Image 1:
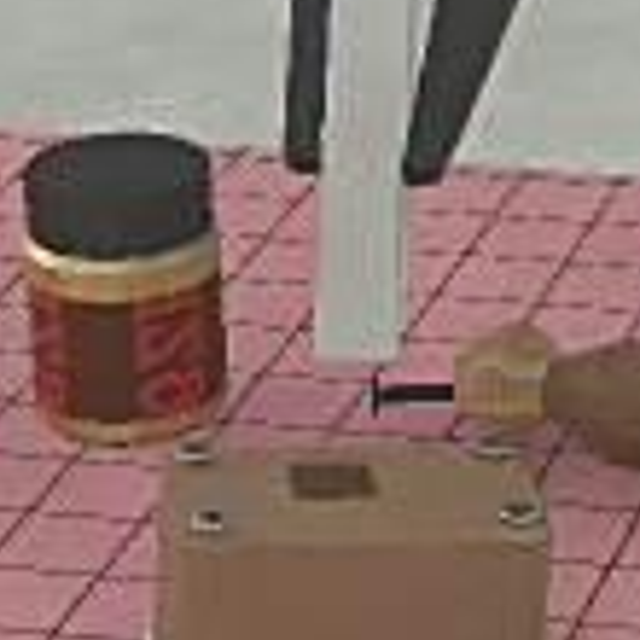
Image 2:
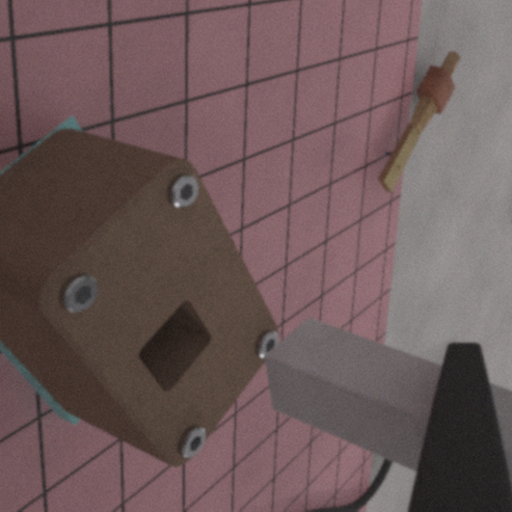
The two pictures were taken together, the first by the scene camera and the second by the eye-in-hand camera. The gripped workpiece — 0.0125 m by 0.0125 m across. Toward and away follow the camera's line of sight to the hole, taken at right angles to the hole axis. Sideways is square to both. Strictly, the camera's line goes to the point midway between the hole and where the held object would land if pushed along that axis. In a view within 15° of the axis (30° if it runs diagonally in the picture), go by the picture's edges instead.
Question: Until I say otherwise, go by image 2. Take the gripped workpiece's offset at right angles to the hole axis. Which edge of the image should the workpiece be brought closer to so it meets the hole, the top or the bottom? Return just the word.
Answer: bottom
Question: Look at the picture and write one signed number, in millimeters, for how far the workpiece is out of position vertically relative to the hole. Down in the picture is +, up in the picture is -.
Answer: -4.9 mm
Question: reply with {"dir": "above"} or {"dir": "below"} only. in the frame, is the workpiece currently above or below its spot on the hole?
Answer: {"dir": "above"}
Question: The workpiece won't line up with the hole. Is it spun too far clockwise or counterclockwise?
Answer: It's spun 18° too far clockwise.
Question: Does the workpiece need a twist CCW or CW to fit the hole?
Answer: It needs an 18° twist CCW.
